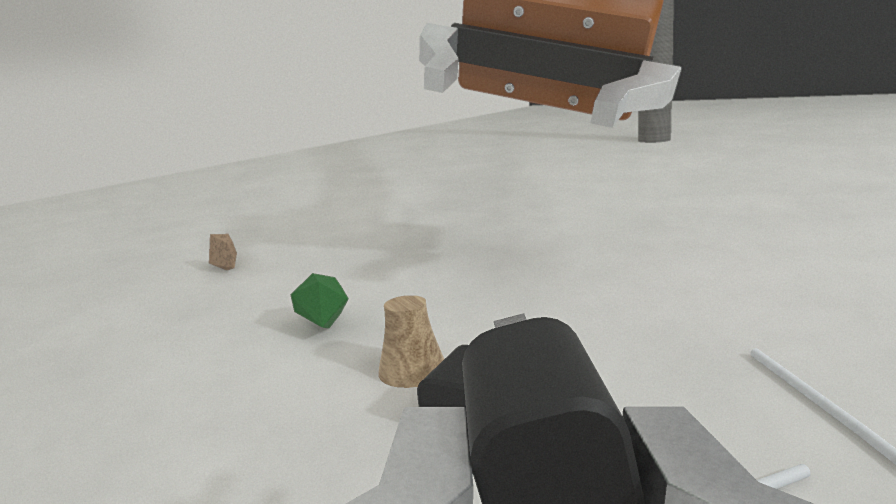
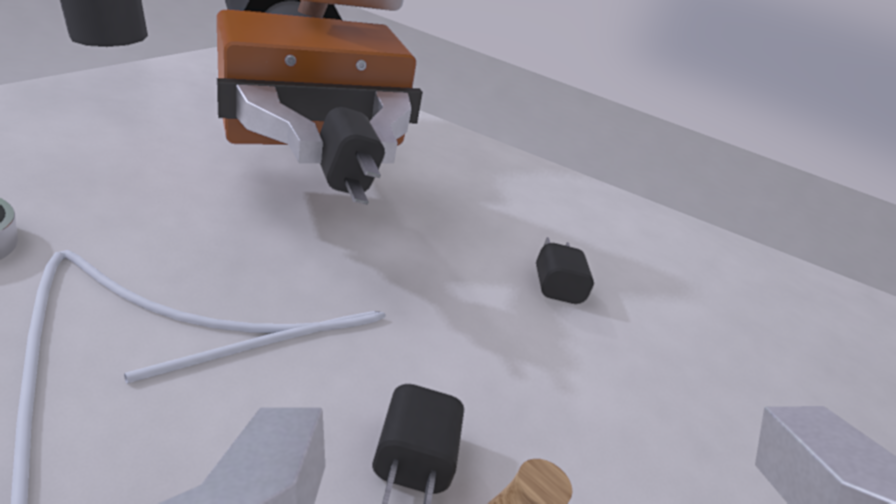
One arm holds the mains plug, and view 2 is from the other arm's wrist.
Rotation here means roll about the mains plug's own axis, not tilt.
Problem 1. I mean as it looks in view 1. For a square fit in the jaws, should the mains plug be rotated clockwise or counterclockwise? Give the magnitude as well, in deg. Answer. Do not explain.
16° clockwise

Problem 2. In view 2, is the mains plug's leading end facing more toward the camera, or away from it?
Toward

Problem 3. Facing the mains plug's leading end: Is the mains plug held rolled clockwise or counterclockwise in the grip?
Clockwise

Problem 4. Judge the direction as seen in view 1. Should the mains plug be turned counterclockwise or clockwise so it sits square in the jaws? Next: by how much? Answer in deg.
16° clockwise
